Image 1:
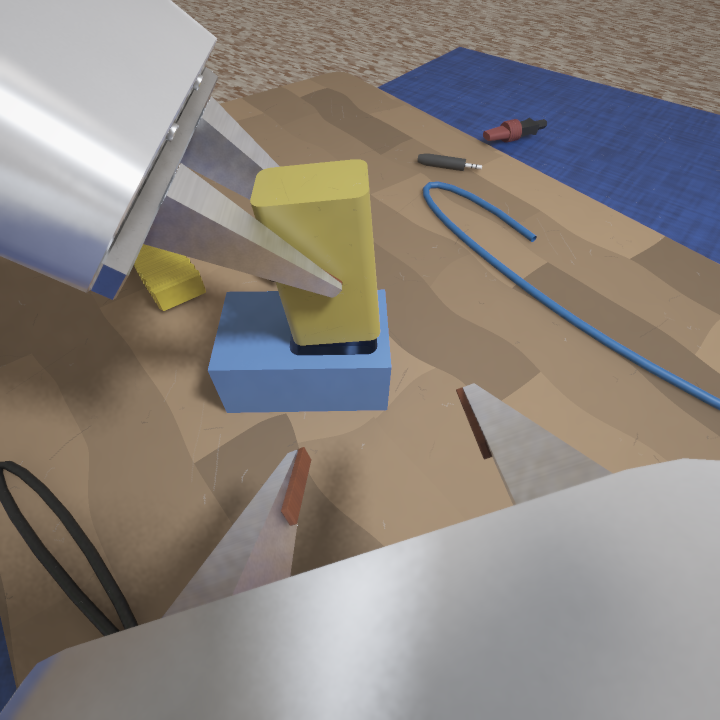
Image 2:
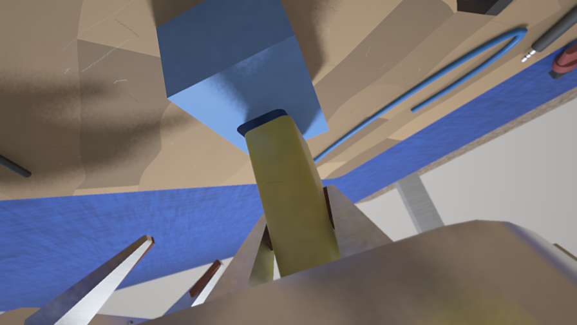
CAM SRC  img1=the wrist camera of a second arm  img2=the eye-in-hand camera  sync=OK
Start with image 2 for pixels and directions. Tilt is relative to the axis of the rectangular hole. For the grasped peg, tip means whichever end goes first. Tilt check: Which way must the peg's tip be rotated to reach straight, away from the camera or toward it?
The tip must be rotated 5° toward the camera.
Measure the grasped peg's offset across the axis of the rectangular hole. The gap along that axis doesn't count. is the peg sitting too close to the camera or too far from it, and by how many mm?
too far from the camera, 1 mm
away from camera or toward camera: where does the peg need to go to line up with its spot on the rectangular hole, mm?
toward camera, 1 mm
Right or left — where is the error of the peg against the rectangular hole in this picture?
Right
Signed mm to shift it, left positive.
2 mm
